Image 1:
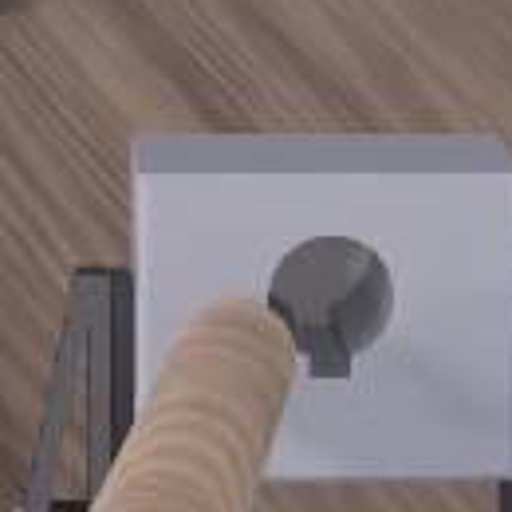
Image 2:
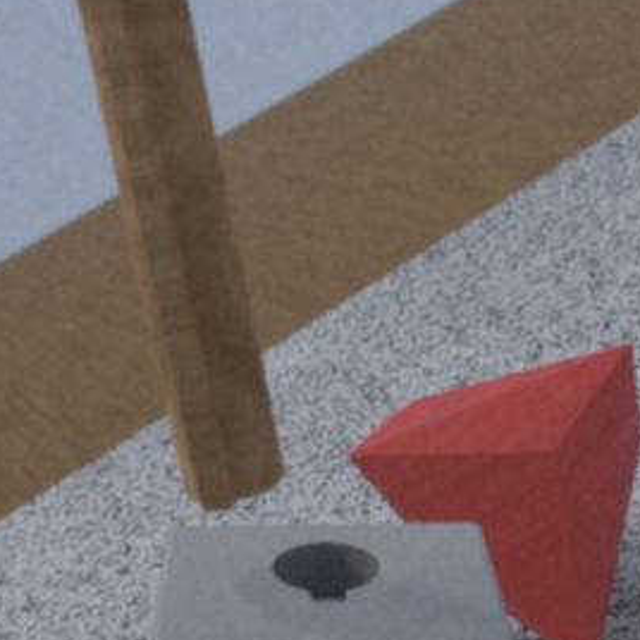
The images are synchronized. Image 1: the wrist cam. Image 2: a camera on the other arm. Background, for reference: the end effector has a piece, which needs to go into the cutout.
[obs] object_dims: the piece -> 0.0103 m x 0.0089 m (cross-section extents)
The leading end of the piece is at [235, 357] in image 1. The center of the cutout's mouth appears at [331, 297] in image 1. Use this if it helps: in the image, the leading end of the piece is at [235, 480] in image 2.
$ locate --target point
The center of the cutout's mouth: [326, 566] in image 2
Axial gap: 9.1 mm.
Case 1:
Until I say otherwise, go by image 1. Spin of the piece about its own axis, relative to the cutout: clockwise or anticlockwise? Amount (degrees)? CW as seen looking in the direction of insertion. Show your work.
Across its tip, its midline runs from [178, 339] to [293, 375]
Matched to the cutout, that would run from [175, 354] to [295, 360]
So it's rolled about 15° clockwise
So: 15° clockwise
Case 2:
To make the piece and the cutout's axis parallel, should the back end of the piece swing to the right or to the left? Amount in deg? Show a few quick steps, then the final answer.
Tip at [235, 357]
30 mm back along its center line: [179, 497]
If it were straight, that would be at [272, 501]
The difference has a component of 87.3 px to the left
At about 16.39 px/mm, that's 87.3 / 16.39 = 5.3 mm
Its back end leans asin(5.3 / 30) = 10° that way, so its tip points to the right
So: 10° right
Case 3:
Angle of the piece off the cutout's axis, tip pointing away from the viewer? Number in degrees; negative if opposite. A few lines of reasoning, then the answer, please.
Tip at [235, 357]
30 mm back along its center line: [179, 497]
If it were straight, that would be at [272, 501]
The difference has a component of 30.7 px toward the viewer
At about 16.02 px/mm, that's 30.7 / 16.02 = 1.9 mm
Its back end leans asin(1.9 / 30) = 4° that way, so its tip points away from the viewer
So: 4
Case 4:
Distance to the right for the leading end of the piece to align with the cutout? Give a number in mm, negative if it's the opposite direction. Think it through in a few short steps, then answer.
Tip at [235, 357], cutout at [331, 297]
Gap along the axis ≈ 9.1 mm
Pushed straight in, it lands at [226, 322]
Its miss has a component of 106.8 px to the left
Scale that way ≈ 13.05 px/mm
Offset = 106.8 / 13.05 = 8.2 mm
So: 8.2
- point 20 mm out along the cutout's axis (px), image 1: [363, 376]
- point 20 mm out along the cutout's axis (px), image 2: [326, 353]
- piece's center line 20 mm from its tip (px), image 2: [188, 263]
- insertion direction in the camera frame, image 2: [0.00, 0.98, 0.20]
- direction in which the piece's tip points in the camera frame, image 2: [0.18, 0.96, 0.20]
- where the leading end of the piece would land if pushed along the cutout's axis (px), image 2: [236, 577]
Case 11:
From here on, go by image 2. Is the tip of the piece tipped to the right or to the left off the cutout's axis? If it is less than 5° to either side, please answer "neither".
right
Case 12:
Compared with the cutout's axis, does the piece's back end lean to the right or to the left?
left
